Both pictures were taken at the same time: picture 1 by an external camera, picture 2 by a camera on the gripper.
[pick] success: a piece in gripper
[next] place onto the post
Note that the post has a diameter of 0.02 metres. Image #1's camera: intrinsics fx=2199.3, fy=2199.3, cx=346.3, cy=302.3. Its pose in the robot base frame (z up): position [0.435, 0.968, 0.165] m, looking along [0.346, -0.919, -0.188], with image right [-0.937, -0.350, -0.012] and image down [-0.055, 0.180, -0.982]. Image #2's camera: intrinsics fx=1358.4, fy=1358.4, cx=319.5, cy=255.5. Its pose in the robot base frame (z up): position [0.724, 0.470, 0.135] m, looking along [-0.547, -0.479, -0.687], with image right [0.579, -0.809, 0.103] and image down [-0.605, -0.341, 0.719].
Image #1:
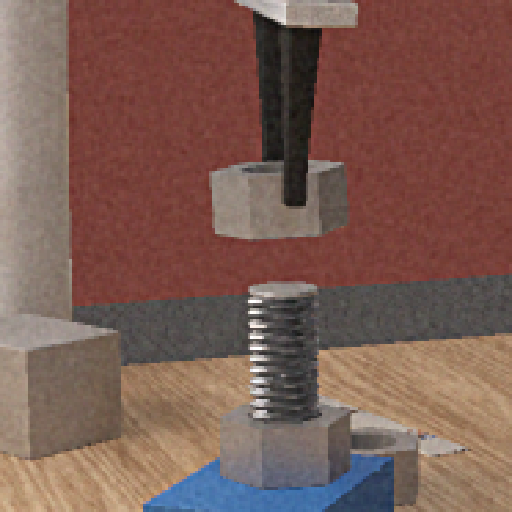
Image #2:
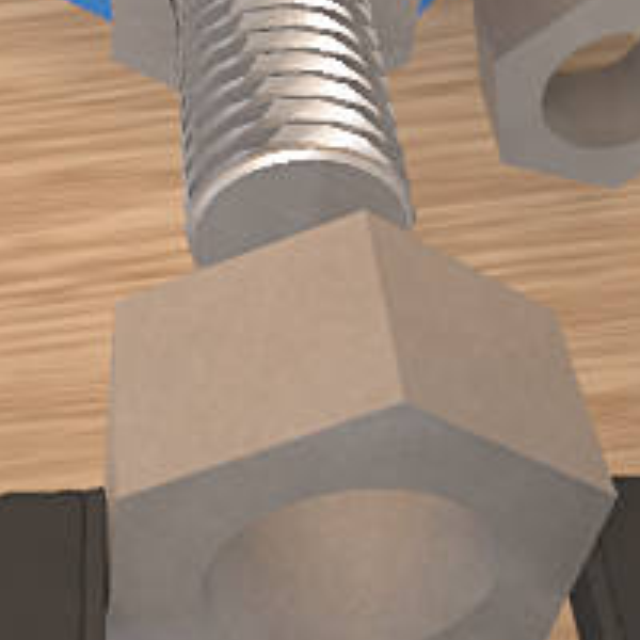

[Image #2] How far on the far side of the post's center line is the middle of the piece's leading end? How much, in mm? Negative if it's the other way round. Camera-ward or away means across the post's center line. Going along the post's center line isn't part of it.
-0.1
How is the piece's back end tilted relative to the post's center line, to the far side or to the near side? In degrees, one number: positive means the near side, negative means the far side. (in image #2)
+2
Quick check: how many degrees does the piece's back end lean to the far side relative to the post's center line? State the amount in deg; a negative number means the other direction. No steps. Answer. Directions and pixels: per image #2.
-2
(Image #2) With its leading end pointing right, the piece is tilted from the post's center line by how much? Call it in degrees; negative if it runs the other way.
-1
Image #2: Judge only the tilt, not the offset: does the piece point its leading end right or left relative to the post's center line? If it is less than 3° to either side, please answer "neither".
neither
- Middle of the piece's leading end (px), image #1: x=281, y=229
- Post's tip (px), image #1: x=283, y=287
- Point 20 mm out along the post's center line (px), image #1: x=282, y=215
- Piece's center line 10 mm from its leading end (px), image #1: x=279, y=193
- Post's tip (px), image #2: x=301, y=239
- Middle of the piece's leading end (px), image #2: x=321, y=388
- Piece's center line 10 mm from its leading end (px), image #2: x=338, y=495
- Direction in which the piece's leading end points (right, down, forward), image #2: [-0.12, -0.69, 0.72]
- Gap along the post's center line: 16.2 mm
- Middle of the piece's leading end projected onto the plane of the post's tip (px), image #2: x=301, y=237
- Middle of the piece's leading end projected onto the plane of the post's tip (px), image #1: x=282, y=287
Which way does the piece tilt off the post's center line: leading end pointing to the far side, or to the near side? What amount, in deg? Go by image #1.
0°
